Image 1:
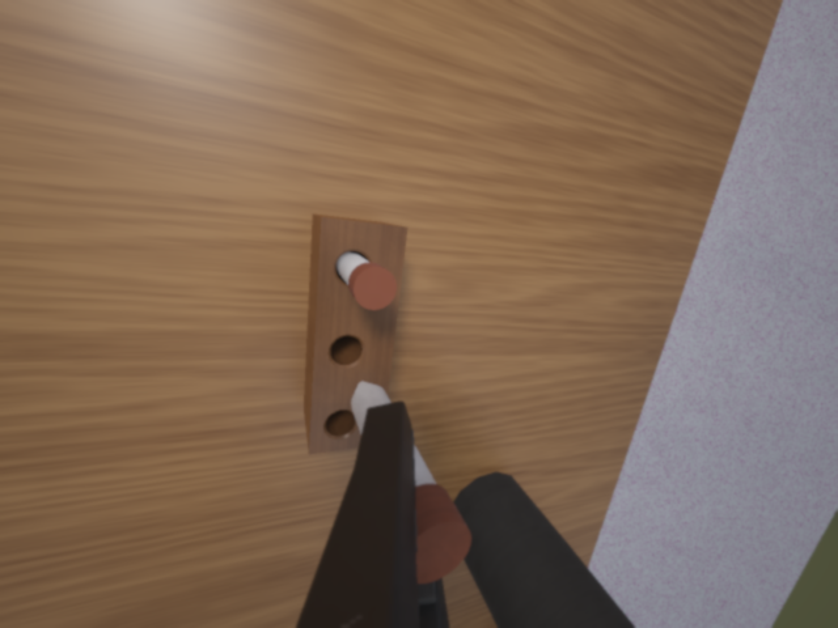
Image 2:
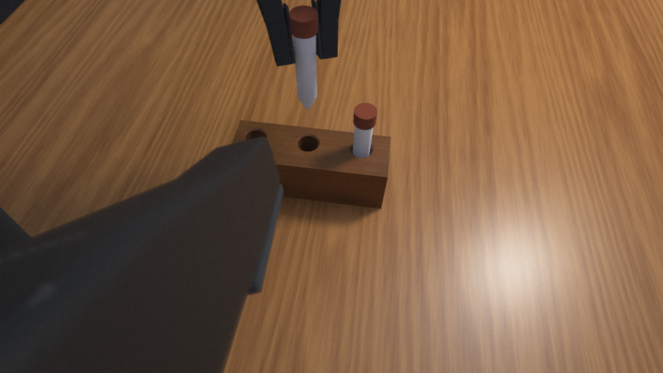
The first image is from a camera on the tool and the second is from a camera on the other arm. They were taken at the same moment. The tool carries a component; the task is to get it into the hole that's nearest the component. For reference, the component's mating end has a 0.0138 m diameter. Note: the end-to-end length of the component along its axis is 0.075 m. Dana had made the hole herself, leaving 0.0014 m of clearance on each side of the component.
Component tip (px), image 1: (362, 385)
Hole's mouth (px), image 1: (347, 351)
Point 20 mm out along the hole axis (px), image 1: (354, 368)
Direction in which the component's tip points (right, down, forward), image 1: [-0.35, -0.28, 0.89]
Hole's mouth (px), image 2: (307, 142)
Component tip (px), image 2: (307, 108)
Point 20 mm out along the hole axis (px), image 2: (306, 125)
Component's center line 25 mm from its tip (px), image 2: (306, 81)
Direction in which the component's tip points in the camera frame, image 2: [-0.01, 0.56, 0.83]
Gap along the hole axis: 37.7 mm
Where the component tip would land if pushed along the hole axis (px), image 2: (309, 142)
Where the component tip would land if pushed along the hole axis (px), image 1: (346, 349)

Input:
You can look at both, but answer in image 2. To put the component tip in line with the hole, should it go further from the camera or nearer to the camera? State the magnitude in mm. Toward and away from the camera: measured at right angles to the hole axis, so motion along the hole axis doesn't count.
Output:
Nearer, 0.4 mm

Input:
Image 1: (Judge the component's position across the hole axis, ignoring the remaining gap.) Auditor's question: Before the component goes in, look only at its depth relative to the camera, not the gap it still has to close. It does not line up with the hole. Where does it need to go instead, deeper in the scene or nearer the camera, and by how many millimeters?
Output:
Deeper in the scene, 1.4 mm
